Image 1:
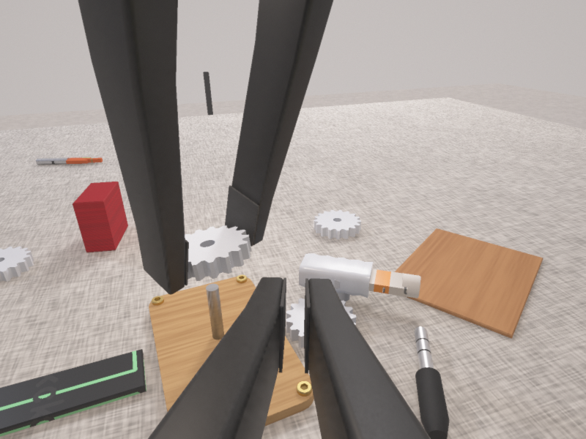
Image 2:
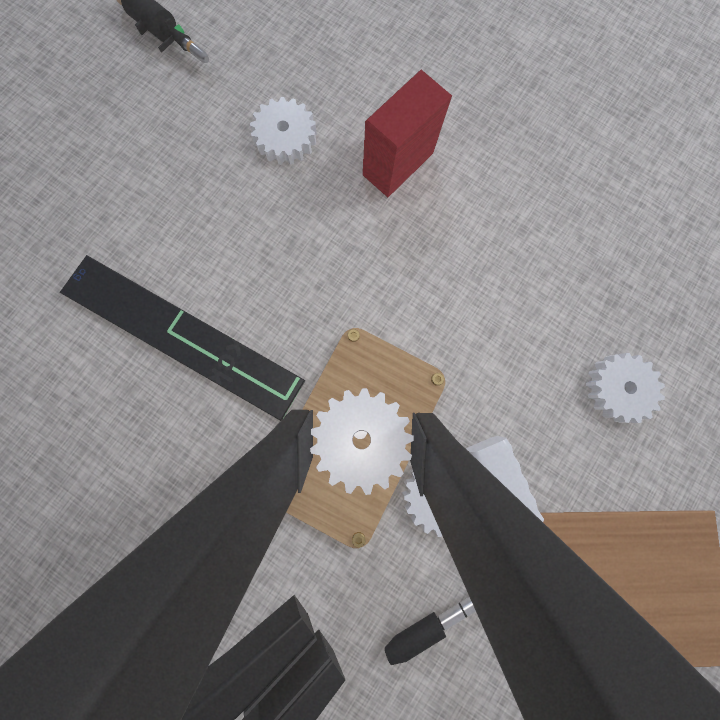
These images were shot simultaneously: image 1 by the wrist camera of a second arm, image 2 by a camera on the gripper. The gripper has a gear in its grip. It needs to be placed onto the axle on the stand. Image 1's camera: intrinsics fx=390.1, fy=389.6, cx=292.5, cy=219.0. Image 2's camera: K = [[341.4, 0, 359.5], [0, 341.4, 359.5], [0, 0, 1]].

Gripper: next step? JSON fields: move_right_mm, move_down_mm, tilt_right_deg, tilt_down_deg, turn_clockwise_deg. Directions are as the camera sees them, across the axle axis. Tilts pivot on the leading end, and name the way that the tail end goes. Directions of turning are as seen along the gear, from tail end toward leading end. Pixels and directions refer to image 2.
{"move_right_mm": -0.1, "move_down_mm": -1.8, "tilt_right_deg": 2, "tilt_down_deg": 7, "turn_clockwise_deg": 0}

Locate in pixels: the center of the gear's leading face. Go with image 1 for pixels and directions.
(211, 258)

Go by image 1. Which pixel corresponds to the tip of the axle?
(212, 287)

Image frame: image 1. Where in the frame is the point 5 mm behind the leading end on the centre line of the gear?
(208, 248)

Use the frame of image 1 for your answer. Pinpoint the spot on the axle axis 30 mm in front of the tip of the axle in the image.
(205, 232)

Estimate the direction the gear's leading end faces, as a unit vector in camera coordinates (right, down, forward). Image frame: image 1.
[0.13, 0.91, 0.40]

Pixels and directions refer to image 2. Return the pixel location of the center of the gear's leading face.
(361, 440)

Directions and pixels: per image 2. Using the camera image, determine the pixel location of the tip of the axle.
(360, 432)

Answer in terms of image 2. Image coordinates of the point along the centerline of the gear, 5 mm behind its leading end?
(361, 439)

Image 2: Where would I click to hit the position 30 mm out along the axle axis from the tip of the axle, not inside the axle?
(362, 438)

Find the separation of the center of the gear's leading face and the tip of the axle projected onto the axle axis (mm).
17

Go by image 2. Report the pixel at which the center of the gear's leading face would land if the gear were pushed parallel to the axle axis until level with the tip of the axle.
(360, 436)

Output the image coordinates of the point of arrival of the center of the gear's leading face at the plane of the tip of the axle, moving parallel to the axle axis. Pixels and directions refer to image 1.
(214, 288)
